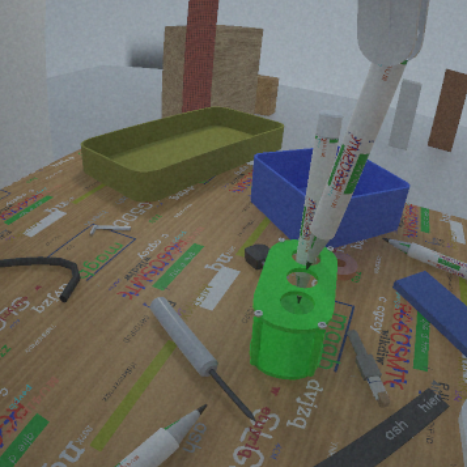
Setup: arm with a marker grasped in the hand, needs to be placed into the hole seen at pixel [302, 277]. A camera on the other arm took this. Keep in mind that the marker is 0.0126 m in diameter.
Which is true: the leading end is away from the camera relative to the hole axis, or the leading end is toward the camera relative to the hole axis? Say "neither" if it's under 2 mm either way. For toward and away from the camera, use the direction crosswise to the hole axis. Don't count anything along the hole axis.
toward
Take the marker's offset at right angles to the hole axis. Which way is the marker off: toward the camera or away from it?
Toward the camera, 10.6 mm.
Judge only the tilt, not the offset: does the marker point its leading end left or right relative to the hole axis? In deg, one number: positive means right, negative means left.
-9
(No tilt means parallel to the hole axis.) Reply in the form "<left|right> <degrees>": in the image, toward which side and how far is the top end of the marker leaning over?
right 9
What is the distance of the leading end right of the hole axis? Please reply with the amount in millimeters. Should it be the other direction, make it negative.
1.5
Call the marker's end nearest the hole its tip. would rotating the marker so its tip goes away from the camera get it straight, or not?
no
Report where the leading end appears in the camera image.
(306, 269)
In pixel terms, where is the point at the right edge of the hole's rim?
(318, 280)
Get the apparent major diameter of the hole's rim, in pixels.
32
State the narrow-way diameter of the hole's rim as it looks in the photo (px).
20
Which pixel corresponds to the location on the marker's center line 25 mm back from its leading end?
(321, 233)
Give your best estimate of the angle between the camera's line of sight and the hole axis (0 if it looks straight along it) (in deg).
52
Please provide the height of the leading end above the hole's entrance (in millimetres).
14.4
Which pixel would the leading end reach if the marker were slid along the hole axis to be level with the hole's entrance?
(303, 289)
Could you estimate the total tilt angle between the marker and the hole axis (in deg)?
11
